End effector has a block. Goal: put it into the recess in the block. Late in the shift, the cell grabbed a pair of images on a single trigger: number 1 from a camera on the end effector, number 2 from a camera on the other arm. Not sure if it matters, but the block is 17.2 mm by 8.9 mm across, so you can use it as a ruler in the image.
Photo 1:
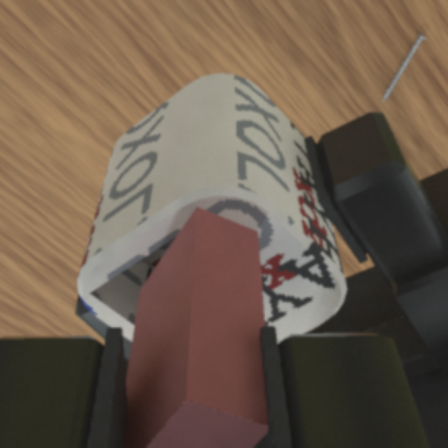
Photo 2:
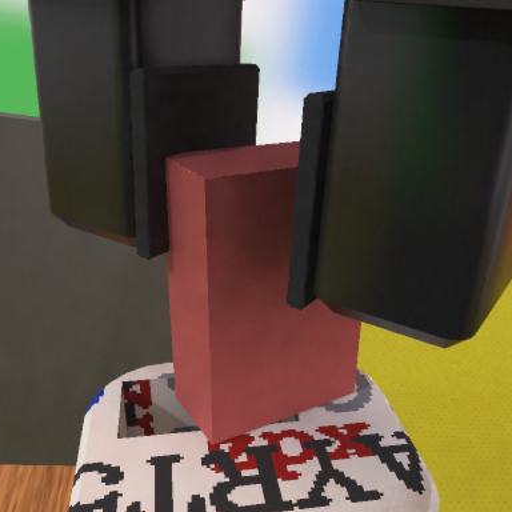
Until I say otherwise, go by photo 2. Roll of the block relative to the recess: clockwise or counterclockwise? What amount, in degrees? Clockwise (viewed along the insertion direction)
21° counterclockwise
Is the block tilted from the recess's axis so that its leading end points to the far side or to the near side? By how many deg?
0°
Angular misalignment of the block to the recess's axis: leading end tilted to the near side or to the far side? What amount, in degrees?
0°
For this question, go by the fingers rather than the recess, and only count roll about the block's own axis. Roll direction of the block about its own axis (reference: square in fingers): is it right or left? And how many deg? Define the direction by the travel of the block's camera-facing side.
26° left
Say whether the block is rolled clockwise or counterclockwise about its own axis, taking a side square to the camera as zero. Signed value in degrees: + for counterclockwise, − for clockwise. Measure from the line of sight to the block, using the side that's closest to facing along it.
+32
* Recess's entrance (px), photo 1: (161, 282)
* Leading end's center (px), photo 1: (196, 262)
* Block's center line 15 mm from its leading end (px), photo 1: (192, 361)
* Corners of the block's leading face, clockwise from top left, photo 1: (196, 206), (258, 231), (196, 311), (139, 290)
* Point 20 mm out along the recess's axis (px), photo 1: (145, 424)
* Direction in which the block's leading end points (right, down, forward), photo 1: [-0.01, -0.51, 0.86]
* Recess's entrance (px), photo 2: (207, 400)
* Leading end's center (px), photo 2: (265, 395)
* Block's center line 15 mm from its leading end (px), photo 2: (268, 267)
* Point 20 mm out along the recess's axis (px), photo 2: (201, 221)
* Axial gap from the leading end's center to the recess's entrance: 0 mm
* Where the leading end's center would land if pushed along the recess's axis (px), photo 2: (265, 396)
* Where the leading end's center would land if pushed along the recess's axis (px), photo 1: (196, 261)
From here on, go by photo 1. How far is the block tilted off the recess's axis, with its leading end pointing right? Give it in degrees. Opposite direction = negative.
0
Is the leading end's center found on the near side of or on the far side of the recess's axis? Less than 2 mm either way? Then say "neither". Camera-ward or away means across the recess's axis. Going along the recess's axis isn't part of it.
Near side
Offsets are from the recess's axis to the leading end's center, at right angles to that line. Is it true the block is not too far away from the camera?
Yes
